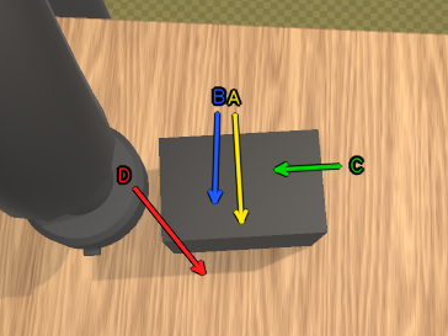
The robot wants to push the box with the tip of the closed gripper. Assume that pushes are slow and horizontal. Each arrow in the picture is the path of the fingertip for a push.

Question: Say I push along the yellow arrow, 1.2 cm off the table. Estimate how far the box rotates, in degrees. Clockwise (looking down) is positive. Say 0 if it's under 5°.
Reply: 0
